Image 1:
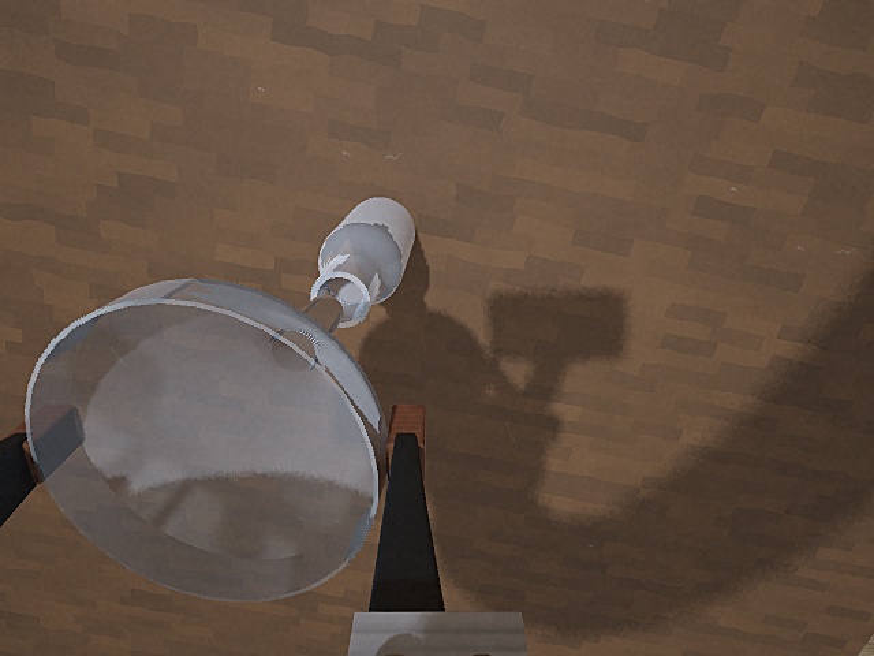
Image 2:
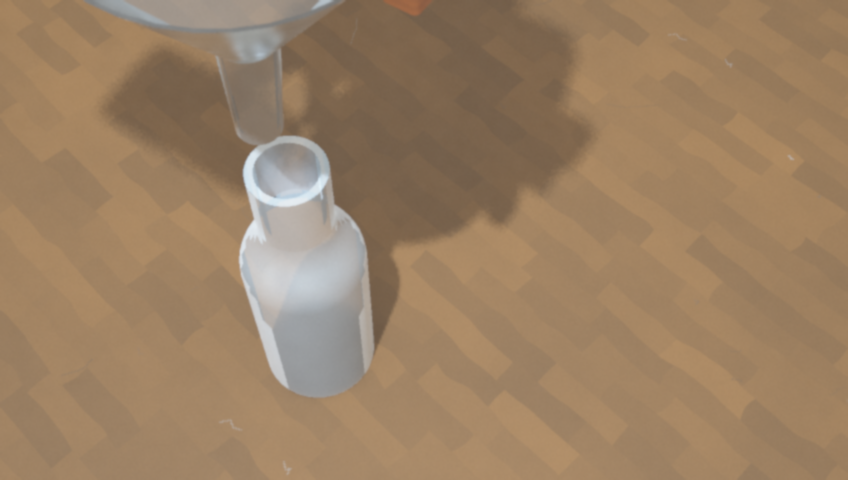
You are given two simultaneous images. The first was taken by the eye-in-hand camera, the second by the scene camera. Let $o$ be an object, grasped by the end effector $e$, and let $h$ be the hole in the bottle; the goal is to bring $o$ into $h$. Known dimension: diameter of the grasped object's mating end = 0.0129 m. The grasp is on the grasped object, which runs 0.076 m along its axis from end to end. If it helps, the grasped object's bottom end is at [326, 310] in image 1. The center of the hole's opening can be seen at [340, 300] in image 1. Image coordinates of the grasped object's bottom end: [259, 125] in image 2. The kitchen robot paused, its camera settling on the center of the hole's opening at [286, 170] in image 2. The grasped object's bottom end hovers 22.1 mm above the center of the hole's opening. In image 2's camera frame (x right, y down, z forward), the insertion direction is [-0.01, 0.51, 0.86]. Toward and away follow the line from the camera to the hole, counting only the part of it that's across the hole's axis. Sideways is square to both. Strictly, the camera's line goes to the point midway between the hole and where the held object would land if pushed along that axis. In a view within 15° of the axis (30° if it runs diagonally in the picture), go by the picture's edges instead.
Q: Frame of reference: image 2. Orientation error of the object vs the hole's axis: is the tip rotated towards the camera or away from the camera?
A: Away
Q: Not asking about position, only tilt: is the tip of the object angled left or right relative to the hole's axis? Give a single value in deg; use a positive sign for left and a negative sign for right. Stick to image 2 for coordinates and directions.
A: 2
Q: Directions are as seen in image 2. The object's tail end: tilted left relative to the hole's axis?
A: No
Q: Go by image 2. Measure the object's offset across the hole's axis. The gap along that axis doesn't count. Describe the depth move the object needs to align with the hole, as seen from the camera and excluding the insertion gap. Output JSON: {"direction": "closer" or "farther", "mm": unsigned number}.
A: {"direction": "farther", "mm": 3}
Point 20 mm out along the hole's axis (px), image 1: [326, 322]
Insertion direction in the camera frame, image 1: [0.04, -0.39, 0.92]
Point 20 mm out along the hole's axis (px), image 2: [276, 118]
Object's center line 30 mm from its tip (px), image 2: [245, 32]
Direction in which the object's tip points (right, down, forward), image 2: [-0.06, 0.48, 0.88]
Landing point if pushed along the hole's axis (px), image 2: [272, 182]
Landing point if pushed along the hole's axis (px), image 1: [341, 287]
